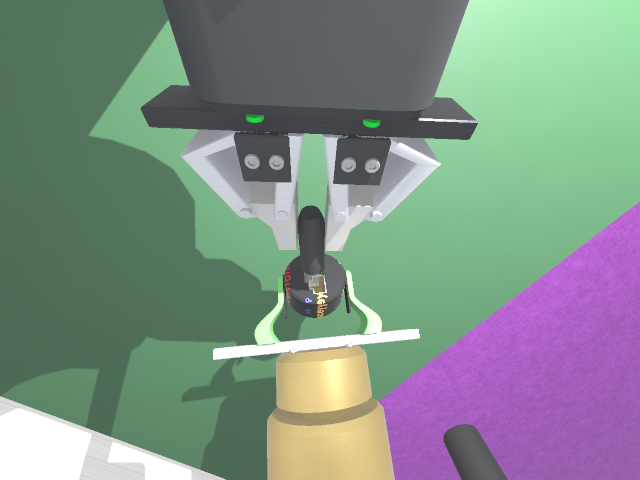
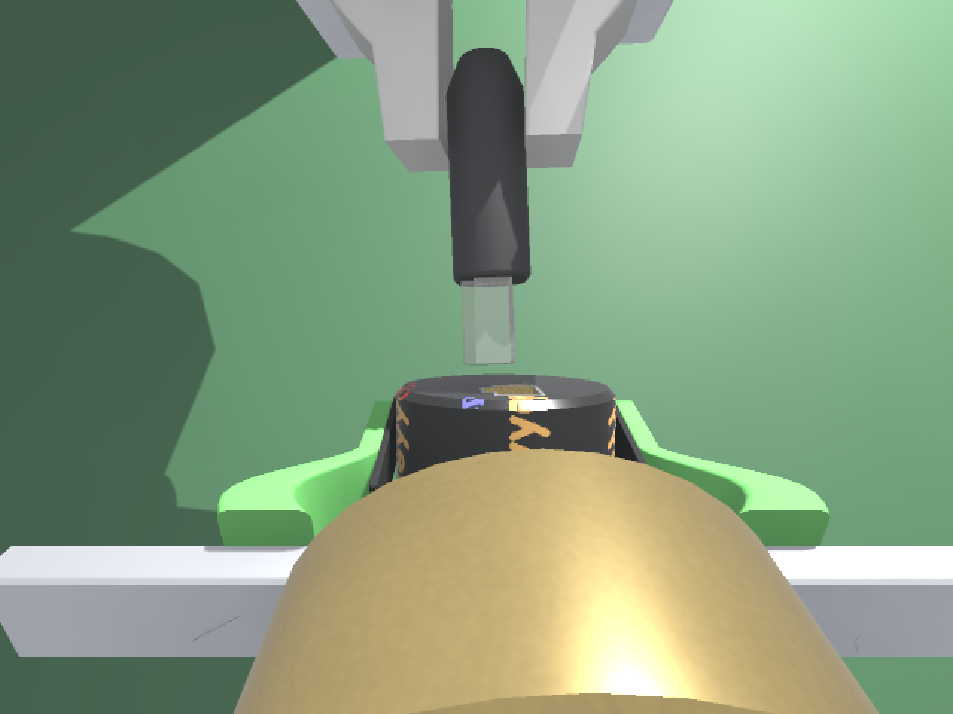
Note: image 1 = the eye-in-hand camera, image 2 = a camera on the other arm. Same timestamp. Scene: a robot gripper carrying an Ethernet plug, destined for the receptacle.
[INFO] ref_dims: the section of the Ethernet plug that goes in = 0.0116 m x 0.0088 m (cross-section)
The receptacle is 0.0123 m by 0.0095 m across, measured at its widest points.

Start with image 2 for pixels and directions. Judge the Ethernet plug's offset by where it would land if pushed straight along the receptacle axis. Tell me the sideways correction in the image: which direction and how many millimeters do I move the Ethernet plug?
Right, 4 mm

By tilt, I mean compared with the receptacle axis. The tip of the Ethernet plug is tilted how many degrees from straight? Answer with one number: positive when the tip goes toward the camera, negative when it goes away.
+4°

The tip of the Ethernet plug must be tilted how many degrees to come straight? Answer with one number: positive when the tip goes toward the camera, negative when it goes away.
-4°

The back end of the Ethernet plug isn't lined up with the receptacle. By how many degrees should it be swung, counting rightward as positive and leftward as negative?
+2°

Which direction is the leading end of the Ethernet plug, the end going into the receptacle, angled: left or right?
right
